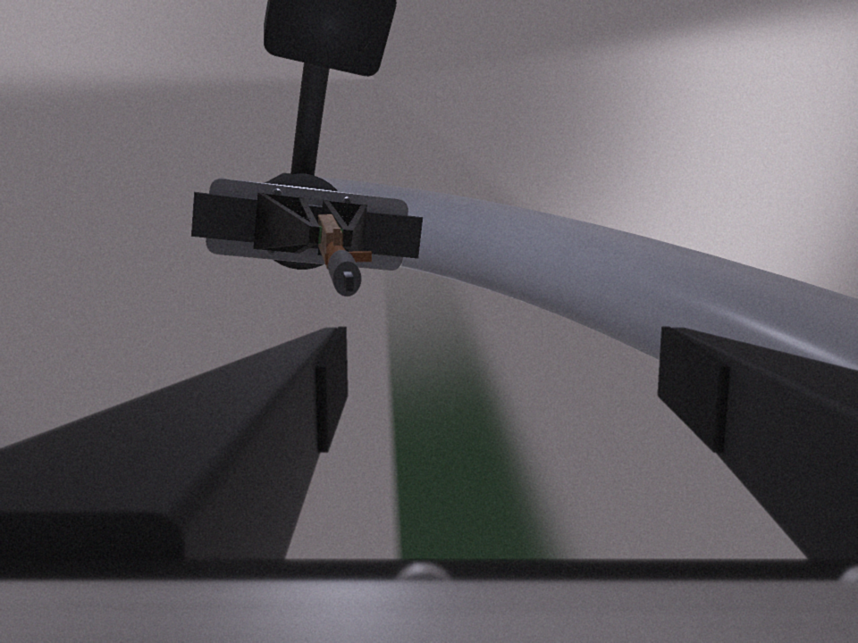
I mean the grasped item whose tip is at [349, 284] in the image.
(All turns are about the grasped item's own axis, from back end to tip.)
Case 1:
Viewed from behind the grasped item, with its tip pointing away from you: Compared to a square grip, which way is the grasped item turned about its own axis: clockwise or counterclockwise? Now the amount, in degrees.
Clockwise, 7.1°
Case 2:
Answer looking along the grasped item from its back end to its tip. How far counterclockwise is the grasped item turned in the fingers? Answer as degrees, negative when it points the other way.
-7.1
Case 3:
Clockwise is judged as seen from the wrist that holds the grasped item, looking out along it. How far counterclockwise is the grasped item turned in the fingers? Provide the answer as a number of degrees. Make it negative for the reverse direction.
-7.1
